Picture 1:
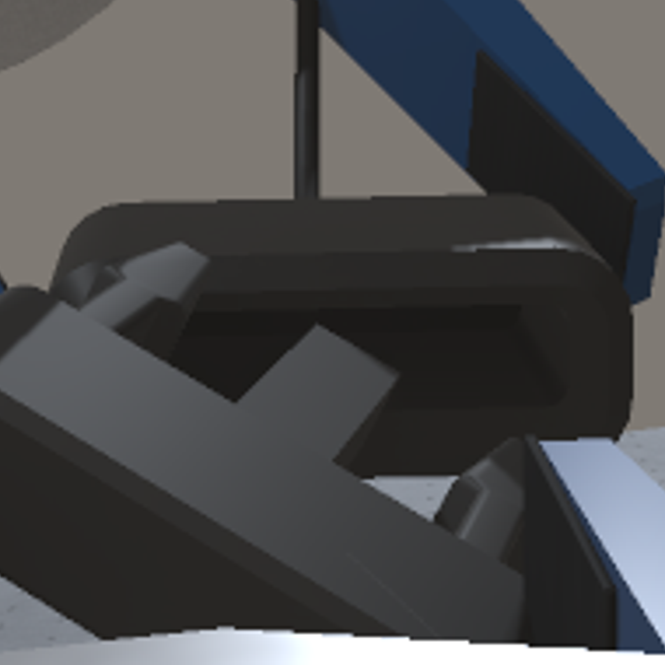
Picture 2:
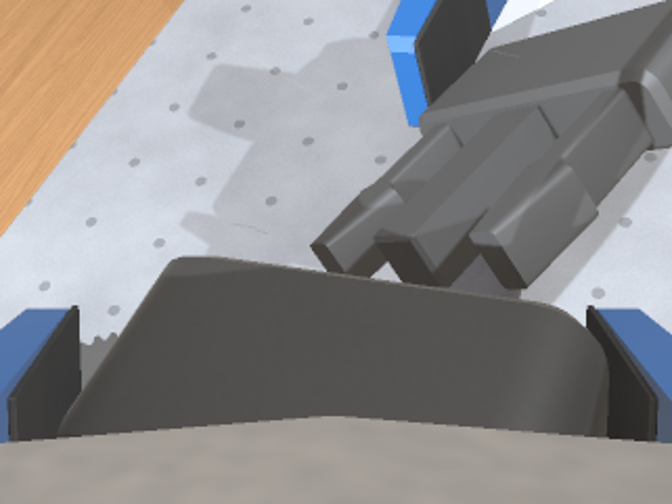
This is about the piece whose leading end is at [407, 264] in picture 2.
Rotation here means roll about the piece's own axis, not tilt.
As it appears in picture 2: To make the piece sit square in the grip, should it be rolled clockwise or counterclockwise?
Clockwise
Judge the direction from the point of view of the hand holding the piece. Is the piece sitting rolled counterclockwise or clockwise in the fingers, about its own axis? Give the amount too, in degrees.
27.6° clockwise
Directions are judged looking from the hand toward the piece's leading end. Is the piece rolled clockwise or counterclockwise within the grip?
Clockwise
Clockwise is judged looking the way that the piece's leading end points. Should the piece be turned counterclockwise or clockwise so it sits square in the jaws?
Counterclockwise
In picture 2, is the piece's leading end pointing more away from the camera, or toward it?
Toward
